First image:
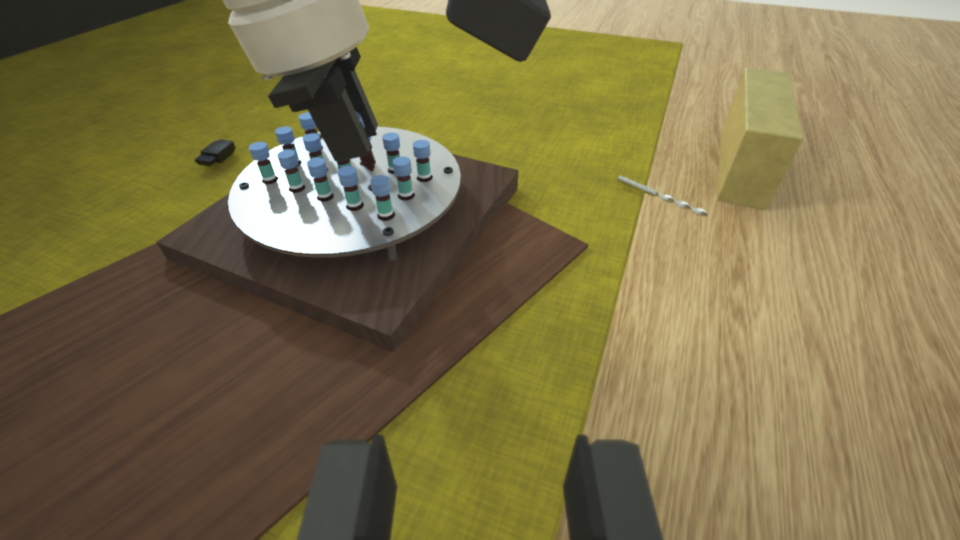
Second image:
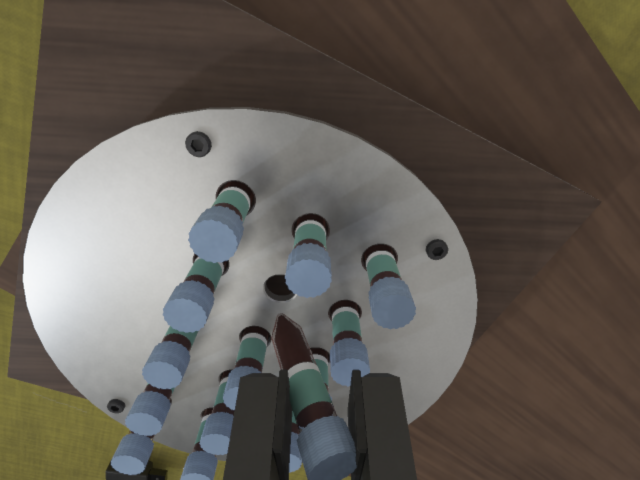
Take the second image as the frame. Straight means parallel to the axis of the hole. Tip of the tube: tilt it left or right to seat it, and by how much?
Right by 19°
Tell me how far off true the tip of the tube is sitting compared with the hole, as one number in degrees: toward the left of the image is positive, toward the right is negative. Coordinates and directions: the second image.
19°
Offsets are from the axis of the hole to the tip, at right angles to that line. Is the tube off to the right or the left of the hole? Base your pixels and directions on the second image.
It's off to the right.
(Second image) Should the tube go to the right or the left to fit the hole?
It should go to the left.
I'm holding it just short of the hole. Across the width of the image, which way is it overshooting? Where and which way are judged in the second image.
To the right.
